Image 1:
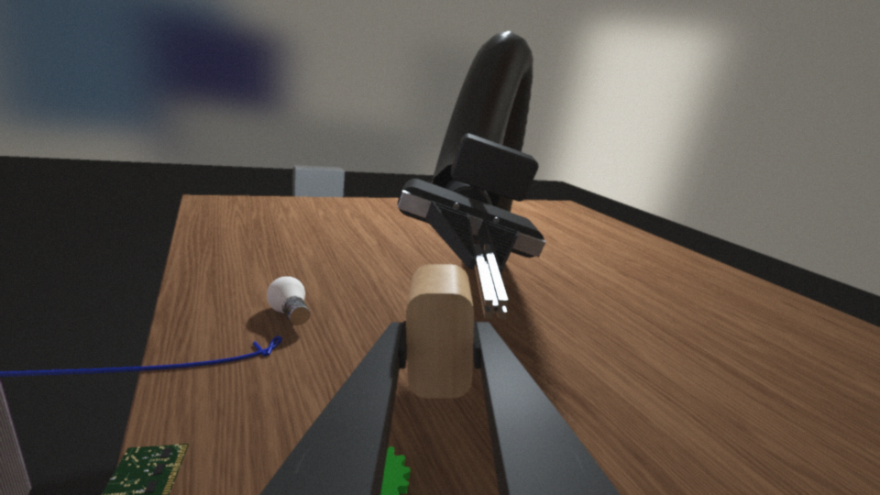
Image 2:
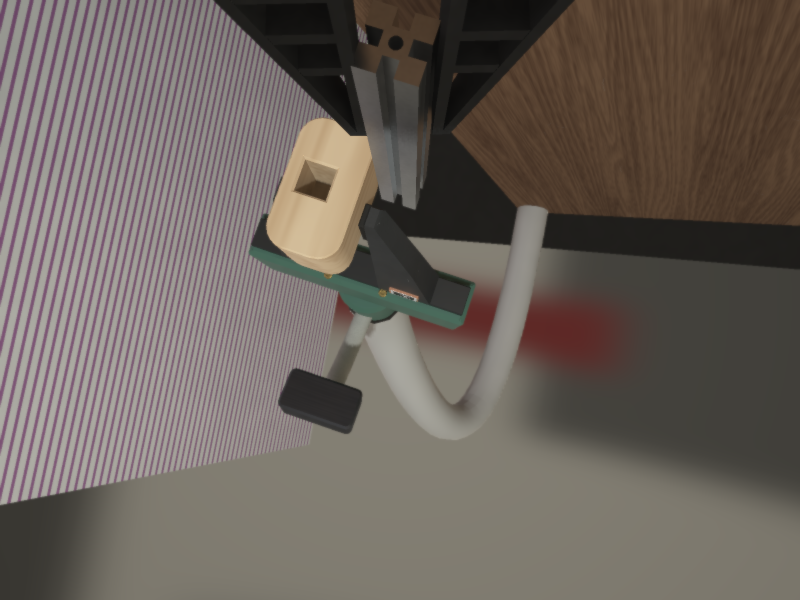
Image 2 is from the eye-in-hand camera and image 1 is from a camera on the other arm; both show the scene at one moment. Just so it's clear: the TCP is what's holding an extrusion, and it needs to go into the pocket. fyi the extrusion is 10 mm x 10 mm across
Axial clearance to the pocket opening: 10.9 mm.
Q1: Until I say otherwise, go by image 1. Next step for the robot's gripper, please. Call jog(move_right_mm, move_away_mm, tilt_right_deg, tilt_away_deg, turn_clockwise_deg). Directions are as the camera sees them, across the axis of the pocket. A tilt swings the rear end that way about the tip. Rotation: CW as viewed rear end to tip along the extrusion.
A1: jog(-27.2, -6.4, -1, 3, 0)
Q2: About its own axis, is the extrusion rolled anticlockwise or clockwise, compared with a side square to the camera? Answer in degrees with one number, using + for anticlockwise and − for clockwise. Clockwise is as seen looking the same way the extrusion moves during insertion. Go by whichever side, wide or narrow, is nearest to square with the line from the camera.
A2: 15
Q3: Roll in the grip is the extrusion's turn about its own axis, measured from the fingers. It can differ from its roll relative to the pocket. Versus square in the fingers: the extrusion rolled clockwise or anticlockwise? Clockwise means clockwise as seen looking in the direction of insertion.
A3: clockwise
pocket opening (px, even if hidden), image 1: [434, 315]
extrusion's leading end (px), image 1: [495, 309]
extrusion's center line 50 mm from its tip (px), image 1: [485, 265]
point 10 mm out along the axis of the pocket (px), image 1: [435, 304]
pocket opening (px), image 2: [315, 179]
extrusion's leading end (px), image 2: [403, 187]
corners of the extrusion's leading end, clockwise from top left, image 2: [392, 165], [426, 176], [415, 209], [381, 199]
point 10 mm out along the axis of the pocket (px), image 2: [308, 166]
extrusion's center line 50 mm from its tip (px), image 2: [399, 110]
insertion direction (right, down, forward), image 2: [0.01, 0.10, 0.99]
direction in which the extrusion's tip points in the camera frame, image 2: [0.02, 0.05, 1.00]
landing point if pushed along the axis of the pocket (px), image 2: [404, 199]
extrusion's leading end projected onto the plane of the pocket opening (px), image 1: [499, 320]
